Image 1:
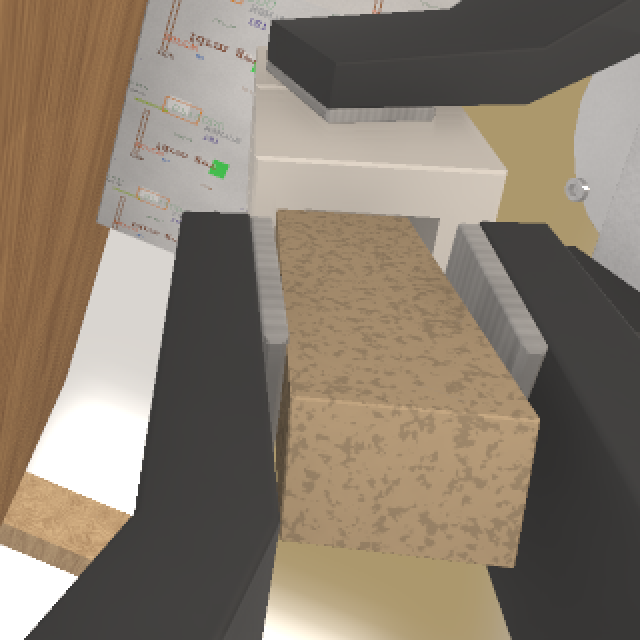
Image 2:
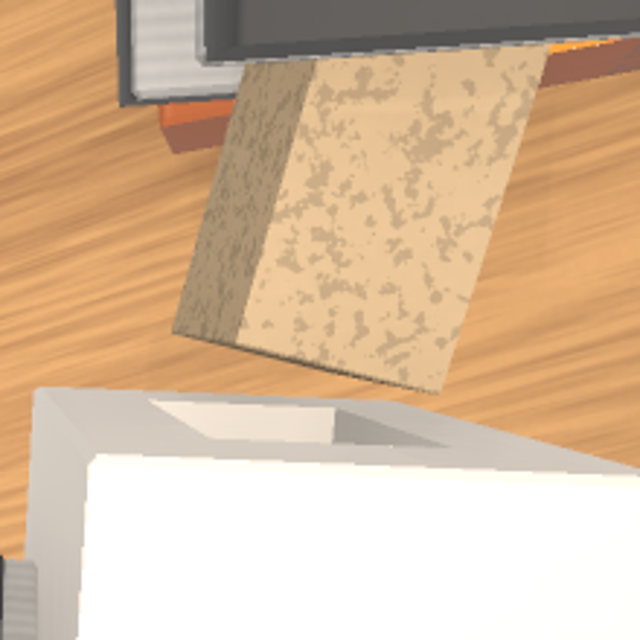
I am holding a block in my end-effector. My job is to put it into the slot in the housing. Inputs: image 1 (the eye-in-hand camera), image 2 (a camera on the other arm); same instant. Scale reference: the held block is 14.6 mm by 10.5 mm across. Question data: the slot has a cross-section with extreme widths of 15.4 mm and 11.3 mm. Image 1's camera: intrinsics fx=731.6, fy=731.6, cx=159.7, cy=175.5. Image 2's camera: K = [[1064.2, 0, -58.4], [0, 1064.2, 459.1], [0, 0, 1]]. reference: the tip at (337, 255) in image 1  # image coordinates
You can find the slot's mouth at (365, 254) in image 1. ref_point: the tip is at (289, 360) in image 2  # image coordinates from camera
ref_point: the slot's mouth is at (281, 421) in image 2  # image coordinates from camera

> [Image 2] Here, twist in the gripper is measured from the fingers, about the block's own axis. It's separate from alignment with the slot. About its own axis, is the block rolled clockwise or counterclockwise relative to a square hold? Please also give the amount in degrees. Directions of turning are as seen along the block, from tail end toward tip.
Clockwise, 0.4°
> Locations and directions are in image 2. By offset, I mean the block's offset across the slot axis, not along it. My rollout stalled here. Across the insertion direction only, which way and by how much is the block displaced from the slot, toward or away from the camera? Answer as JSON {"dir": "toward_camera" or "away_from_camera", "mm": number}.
{"dir": "away_from_camera", "mm": 4.0}
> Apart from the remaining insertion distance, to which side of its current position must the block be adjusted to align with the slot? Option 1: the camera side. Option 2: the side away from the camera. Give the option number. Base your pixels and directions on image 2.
1
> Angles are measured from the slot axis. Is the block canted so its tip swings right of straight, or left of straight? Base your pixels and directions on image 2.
Left
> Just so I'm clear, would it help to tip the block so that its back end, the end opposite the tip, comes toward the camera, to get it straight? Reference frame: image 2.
Yes
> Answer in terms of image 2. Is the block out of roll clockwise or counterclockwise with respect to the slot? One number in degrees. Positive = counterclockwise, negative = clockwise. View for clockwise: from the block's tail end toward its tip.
0.5
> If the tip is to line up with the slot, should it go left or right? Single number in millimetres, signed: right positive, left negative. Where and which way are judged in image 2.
-0.1
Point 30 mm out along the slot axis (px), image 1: (412, 443)
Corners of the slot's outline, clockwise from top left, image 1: (305, 209), (440, 218), (423, 299), (296, 288)
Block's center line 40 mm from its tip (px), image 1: (400, 471)
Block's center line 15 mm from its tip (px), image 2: (369, 88)
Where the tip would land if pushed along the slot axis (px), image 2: (284, 413)
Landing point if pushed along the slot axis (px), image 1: (334, 242)
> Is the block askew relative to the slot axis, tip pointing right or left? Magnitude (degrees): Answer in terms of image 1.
Left, 2.5°
